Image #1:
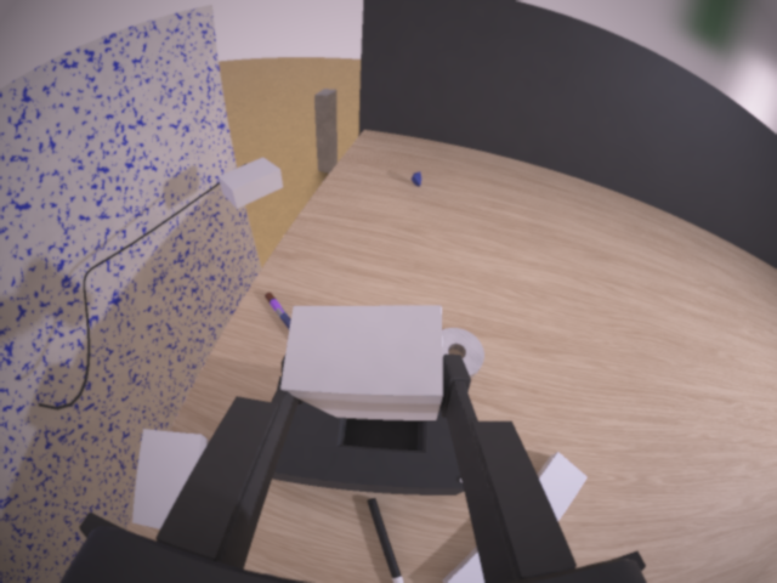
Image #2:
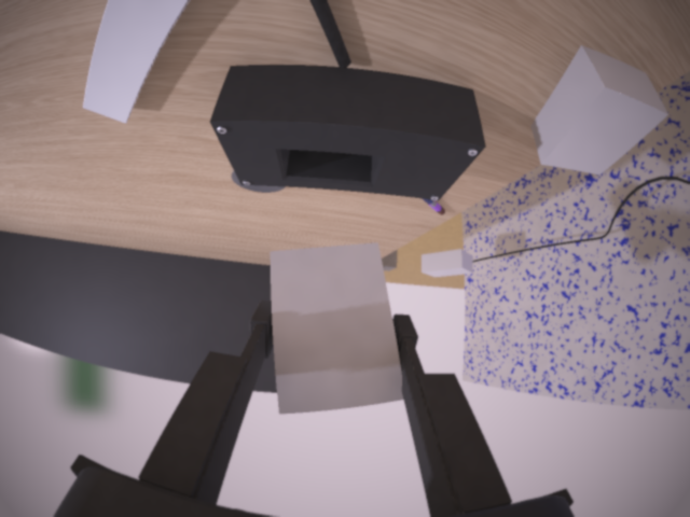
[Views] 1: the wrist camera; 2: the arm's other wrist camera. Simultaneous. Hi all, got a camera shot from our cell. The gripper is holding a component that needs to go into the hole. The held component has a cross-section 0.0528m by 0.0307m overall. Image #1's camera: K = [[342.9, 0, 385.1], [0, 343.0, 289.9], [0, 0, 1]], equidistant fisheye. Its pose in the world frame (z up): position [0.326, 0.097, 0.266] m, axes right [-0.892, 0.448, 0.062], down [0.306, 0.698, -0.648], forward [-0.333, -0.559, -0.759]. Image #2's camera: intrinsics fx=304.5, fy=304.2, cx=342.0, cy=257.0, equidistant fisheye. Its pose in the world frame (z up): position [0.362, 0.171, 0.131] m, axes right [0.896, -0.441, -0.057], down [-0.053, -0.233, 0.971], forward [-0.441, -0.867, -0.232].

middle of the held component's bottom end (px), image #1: [386, 391]
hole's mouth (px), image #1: [383, 425]
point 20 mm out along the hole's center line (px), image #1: [385, 415]
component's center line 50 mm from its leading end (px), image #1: [372, 367]
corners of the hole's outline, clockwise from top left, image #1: [345, 399], [423, 405], [423, 450], [340, 444]
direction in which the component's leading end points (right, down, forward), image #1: [0.11, 0.46, 0.88]
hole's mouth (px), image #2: [329, 168]
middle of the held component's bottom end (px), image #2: [324, 260]
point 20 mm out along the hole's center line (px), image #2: [326, 199]
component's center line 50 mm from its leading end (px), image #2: [335, 355]
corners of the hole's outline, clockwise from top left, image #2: [279, 151], [380, 158], [371, 185], [285, 178]
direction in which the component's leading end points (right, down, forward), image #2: [-0.12, -0.89, 0.44]
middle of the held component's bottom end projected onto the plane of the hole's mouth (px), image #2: [331, 170]
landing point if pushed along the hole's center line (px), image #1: [381, 422]

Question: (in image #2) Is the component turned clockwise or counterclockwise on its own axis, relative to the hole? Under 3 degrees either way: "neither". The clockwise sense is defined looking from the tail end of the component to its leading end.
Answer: neither

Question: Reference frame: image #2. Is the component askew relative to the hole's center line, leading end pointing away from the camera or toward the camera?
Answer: away

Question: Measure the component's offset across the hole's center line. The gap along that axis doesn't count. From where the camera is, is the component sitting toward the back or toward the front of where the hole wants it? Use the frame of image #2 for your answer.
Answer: back

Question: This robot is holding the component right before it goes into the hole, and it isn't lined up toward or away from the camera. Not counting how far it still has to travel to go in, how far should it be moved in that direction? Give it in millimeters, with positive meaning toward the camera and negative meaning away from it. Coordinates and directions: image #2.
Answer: +1.6 mm
